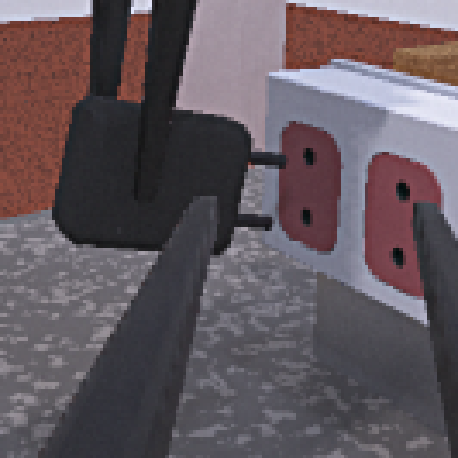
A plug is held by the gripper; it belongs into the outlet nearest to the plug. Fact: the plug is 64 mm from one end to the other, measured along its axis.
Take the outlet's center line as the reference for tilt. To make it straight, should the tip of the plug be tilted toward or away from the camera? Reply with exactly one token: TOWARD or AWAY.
AWAY
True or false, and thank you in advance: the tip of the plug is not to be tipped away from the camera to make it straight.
False
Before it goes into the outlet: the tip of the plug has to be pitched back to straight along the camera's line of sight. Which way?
Away from the lens
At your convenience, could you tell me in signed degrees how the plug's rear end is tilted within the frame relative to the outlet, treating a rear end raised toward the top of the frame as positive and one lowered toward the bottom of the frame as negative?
+14°
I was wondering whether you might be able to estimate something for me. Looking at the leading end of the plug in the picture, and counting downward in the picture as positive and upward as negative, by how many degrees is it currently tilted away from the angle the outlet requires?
+14°
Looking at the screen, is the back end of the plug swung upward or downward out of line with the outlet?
upward
